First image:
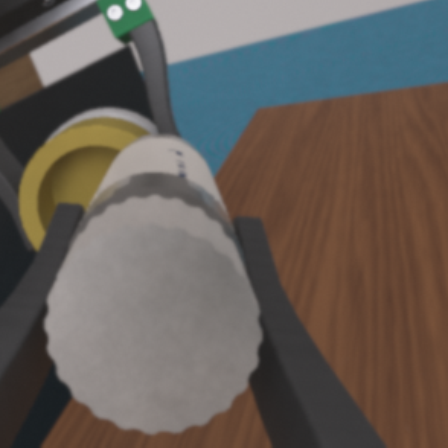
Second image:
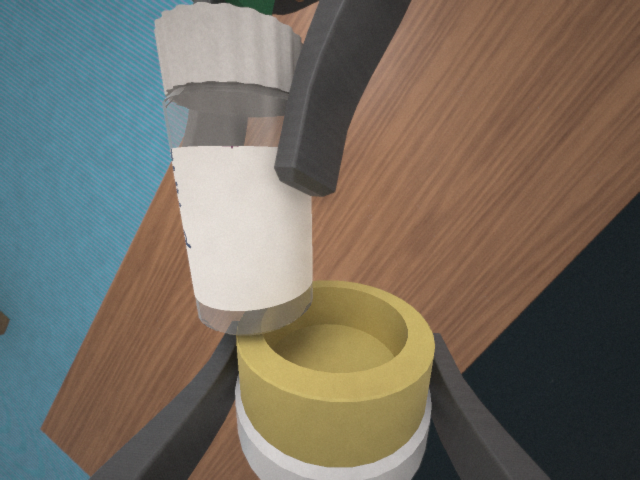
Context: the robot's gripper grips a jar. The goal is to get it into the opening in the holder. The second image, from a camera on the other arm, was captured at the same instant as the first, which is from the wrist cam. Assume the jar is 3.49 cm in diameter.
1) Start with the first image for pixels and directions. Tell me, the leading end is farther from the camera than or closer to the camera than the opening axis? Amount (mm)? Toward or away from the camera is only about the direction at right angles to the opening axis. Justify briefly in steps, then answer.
The first image: leading end at (159, 183), opening at (97, 205)
The second image: leading end at (258, 303), opening at (333, 317)
Let g be the gap along the axis, d the offset away from the first image's camera, and s the offset to the right in the first image
s ≈ 18.9 mm
In the first image it looks -14.9 mm out along the axis: 0.44 g + 0.89 d - 0.14 s = -14.9
In the second image it looks 3.0 mm out along the axis: 0.85 g + 0.39 d + 0.36 s = 3.0
Solving: g = 2.4 mm, d = -14.9 mm
So: Closer, 14.9 mm
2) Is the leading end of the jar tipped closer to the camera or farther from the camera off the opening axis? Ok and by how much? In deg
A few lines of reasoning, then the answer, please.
If it were straight, the jar would be seen about 21° from end-on
It's seen about 18° from end-on
Its rear end leans 21 - 18 = 3° closer to the camera, so its leading end points farther from the camera
So: Farther, 3 degrees
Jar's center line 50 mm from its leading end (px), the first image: (155, 261)
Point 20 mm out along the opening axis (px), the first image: (84, 234)
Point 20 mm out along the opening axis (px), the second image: (335, 256)
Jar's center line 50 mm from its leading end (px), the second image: (244, 135)
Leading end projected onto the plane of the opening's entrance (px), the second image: (259, 310)
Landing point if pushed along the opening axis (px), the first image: (159, 180)
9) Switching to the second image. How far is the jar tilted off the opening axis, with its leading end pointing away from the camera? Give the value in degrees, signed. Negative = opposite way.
2
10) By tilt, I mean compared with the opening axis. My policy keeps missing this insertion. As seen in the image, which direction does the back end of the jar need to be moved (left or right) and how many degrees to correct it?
Right, 2 degrees
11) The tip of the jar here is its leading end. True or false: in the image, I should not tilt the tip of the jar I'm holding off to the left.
False
